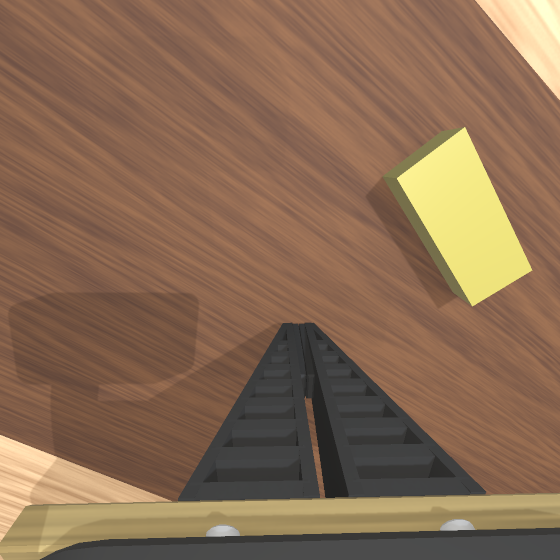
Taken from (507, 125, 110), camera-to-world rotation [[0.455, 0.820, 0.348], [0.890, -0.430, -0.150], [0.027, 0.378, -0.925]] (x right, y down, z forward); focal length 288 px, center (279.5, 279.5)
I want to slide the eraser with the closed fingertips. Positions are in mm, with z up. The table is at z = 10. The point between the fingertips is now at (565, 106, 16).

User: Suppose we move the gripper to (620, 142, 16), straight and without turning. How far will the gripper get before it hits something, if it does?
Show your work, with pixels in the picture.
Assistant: Path of the gripper's tip: (298, 332) to (429, 396)
Height above the table: 6 mm to 6 mm
Nothing is in the way.
Answer: All the way

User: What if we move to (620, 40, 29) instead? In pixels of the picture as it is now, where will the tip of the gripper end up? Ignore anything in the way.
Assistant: (219, 504)

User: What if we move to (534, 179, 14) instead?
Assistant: (463, 163)

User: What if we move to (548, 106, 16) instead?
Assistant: (279, 298)

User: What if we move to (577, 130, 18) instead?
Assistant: (370, 334)
